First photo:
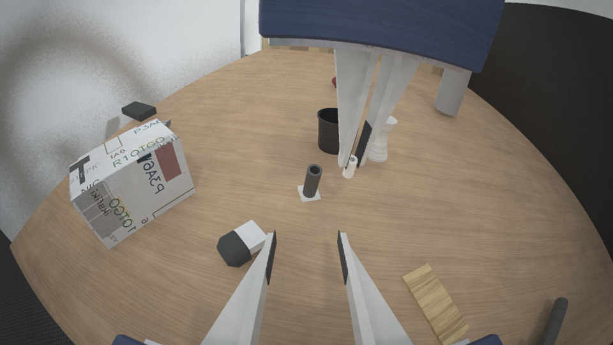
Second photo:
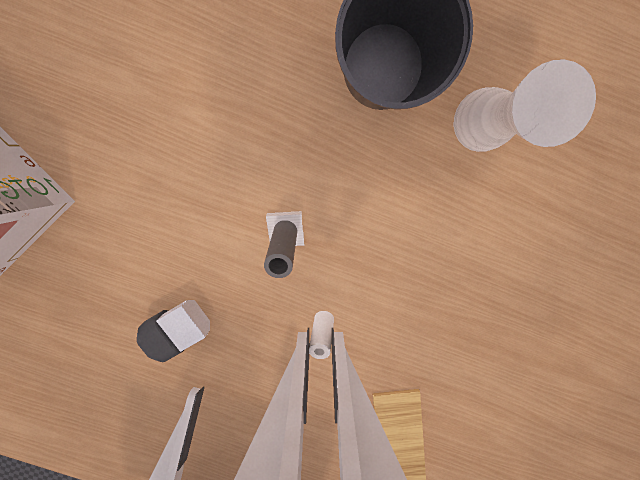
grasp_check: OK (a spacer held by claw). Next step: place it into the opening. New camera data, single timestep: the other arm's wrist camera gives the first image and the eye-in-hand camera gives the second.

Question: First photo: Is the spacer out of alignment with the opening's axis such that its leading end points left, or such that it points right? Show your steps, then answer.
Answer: Leading end at (347, 173)
10 mm back along its center line: (350, 166)
If it were straight, that would be at (351, 166)
The difference has a component of 1.1 px left
At about 1.31 px/mm, that's 1.1 / 1.31 = 0.8 mm
Its tail end leans asin(0.8 / 10) = 5° that way, so its leading end points right
Answer: Right

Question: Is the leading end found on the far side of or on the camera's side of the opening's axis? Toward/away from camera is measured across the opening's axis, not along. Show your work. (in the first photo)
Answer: The first photo: leading end at (347, 173), opening at (314, 169)
The second photo: leading end at (324, 318), opening at (278, 266)
Let g be the gap along the axis, d the offset away from the first photo's camera, and s the offset to the right in the first photo
s ≈ 27.0 mm
In the first photo it looks 3.3 mm out along the axis: 0.63 g + 0.77 d - 0.08 s = 3.3
In the second photo it looks 18.7 mm out along the axis: 0.54 g - 0.81 d + 0.23 s = 18.7
Solving: g = 15.2 mm, d = -5.3 mm
Answer: Camera's side

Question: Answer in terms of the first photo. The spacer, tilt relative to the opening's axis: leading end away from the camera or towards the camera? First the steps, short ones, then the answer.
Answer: Leading end at (347, 173)
10 mm back along its center line: (350, 166)
If it were straight, that would be at (351, 166)
The difference has a component of 0.9 px towards the camera
At about 0.97 px/mm, that's 0.9 / 0.97 = 0.9 mm
Its tail end leans asin(0.9 / 10) = 5° that way, so its leading end points away from the camera
Answer: Away

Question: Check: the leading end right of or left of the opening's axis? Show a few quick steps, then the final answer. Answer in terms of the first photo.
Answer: Leading end at (347, 173), opening at (314, 169)
Gap along the axis ≈ 15.3 mm
Pushed straight in, it lands at (343, 184)
Its miss has a component of 31.5 px right
Scale that way ≈ 1.17 px/mm
Offset = 31.5 / 1.17 = 26.9 mm
Answer: Right
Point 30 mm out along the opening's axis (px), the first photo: (320, 145)
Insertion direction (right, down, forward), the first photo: [-0.12, 0.60, 0.79]
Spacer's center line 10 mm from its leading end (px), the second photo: (321, 335)
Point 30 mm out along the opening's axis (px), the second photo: (269, 308)
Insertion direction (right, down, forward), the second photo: [0.00, -0.46, 0.89]
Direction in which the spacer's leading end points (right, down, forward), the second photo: [0.12, -0.49, 0.86]
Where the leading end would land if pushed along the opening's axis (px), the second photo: (324, 297)
